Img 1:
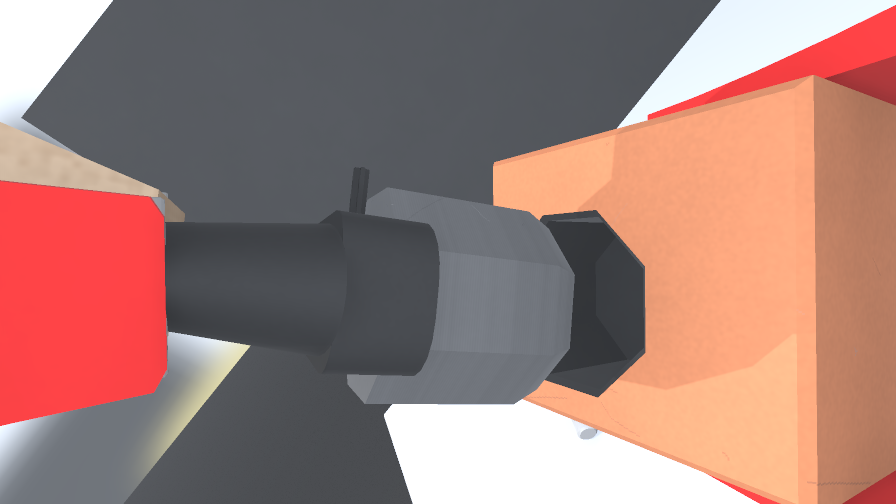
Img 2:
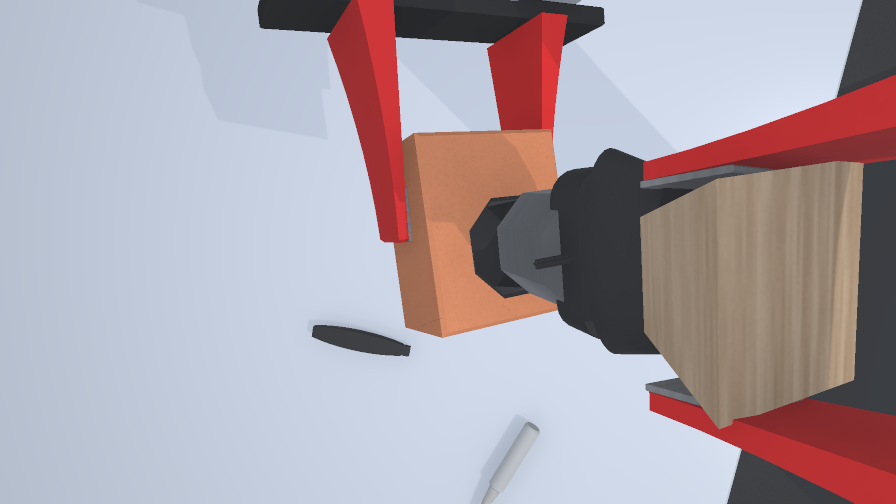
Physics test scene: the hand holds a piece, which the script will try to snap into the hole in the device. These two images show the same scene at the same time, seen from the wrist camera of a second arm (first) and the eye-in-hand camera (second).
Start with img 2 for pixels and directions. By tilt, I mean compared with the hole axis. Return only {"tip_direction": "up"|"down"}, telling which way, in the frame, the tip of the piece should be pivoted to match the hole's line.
{"tip_direction": "down"}
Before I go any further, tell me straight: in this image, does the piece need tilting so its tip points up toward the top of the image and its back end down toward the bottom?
No
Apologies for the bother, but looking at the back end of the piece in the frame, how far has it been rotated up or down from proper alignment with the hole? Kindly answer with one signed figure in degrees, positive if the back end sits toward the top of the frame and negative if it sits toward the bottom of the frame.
-9°
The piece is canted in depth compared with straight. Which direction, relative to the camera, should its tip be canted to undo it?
Toward the camera
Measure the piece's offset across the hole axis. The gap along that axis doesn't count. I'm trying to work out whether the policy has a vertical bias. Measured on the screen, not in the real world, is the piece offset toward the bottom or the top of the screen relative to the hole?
Top
